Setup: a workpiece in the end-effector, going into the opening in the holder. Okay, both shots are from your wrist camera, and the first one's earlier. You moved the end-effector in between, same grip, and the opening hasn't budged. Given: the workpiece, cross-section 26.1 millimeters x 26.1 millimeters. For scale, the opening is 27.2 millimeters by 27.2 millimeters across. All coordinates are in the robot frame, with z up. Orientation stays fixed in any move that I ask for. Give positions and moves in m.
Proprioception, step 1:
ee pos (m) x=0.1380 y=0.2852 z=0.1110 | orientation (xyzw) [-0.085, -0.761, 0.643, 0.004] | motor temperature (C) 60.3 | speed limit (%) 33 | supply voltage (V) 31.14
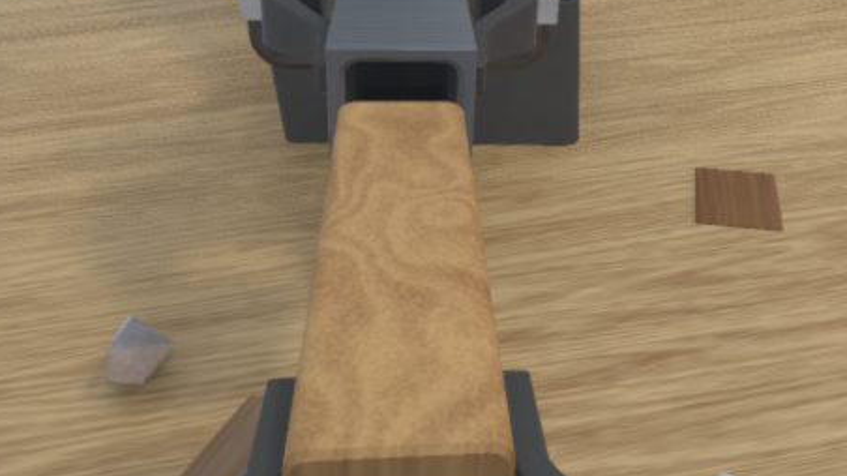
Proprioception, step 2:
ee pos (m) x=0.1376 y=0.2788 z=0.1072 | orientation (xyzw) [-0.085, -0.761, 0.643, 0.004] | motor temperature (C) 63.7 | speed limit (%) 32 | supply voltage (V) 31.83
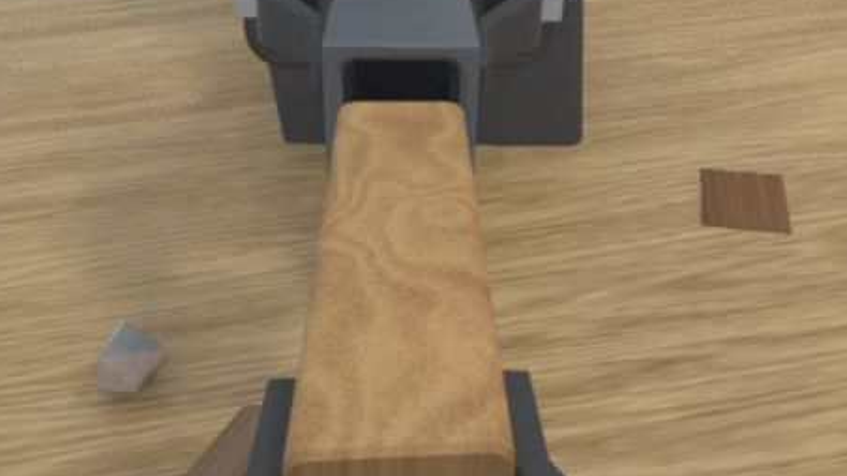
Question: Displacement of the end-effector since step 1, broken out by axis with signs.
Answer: x=-0.0004 y=-0.0064 z=-0.0038
